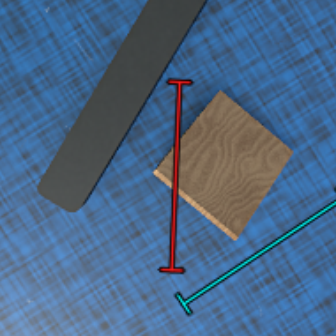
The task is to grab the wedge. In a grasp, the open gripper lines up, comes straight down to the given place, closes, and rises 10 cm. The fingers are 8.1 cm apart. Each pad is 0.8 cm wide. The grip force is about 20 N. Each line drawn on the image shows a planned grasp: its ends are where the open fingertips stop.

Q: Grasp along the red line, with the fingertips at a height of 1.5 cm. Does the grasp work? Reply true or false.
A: false
